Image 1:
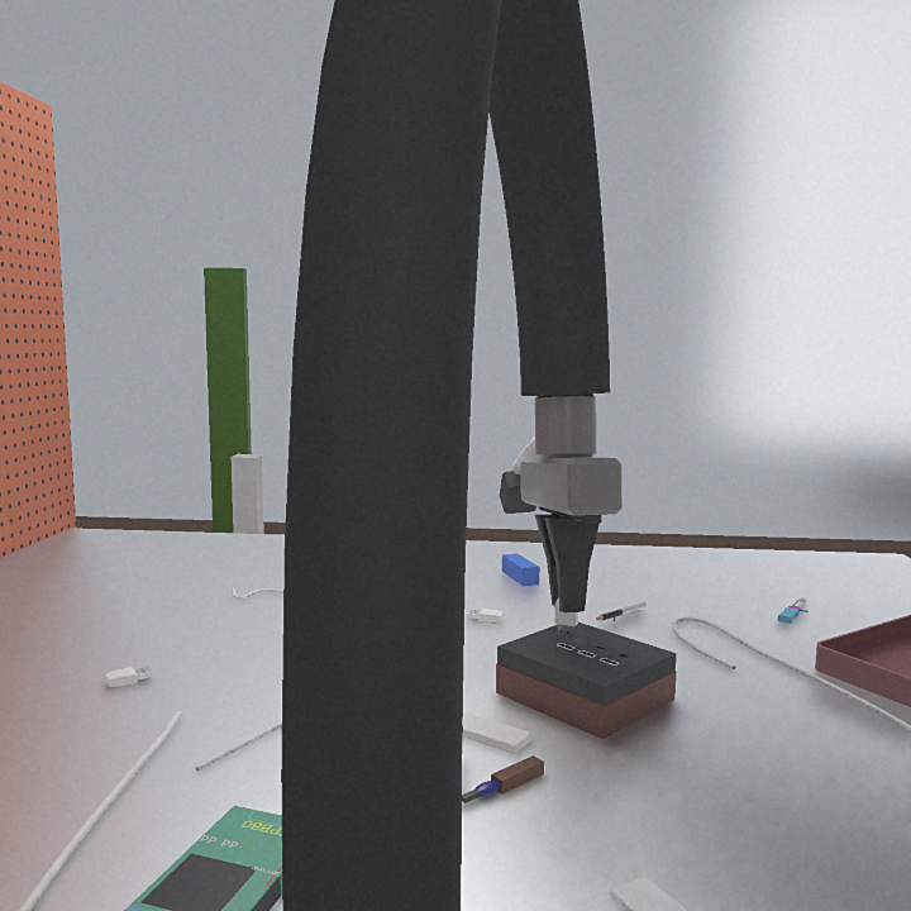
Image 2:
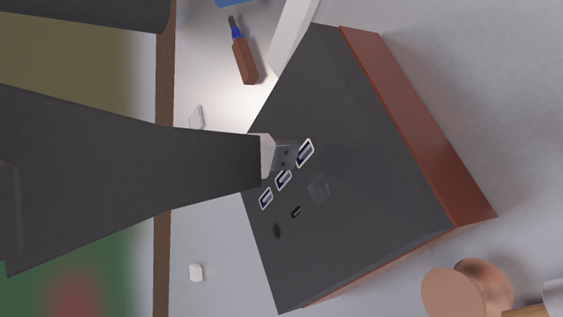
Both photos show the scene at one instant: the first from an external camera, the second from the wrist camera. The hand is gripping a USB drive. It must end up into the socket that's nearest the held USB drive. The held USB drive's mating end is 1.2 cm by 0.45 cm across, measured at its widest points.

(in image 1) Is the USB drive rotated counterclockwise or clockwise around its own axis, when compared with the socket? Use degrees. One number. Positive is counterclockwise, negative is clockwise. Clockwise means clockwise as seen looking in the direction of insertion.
24
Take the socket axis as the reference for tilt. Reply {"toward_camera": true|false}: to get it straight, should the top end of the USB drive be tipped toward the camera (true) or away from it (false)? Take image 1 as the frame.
{"toward_camera": false}
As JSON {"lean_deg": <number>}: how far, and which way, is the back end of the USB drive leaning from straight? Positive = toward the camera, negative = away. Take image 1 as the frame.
{"lean_deg": 4}
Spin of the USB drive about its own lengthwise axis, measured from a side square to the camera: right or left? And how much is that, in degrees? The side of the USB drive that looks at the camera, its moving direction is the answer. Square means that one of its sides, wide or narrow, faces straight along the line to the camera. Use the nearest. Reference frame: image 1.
Can't tell exactly from this view: probably between 41° left and 3° left. A closer look or another angle would help.
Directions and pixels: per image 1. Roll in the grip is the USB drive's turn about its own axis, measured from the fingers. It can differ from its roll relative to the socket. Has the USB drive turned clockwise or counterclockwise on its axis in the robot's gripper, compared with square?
Clockwise
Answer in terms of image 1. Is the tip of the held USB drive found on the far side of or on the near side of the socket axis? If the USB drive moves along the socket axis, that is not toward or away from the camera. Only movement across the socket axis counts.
Far side
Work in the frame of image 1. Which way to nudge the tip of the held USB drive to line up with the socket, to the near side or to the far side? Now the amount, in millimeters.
Near side, 2.3 mm
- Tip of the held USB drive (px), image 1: (565, 637)
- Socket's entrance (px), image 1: (565, 646)
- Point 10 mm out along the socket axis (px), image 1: (566, 633)
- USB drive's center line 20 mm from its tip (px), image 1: (566, 613)
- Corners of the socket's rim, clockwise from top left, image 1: (557, 645), (561, 643), (574, 647), (570, 649)
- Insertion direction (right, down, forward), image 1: [-0.01, 0.99, 0.15]
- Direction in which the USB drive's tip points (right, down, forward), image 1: [-0.02, 0.98, 0.22]
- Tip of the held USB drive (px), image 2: (294, 154)
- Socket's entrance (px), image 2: (303, 153)
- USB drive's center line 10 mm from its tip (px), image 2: (272, 155)
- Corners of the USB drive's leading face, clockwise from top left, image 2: (296, 138), (301, 144), (293, 170), (288, 163)
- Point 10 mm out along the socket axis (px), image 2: (283, 154)
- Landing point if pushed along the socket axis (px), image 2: (307, 154)
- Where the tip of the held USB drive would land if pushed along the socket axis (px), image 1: (565, 645)
